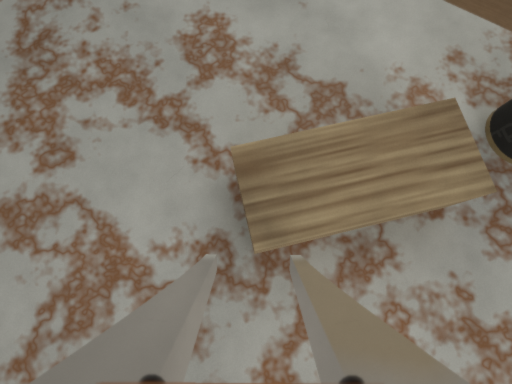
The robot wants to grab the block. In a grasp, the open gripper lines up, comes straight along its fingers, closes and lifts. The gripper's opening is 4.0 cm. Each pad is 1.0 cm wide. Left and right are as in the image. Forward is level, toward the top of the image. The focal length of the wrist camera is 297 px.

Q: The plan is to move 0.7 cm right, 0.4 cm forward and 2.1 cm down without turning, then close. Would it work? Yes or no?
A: No
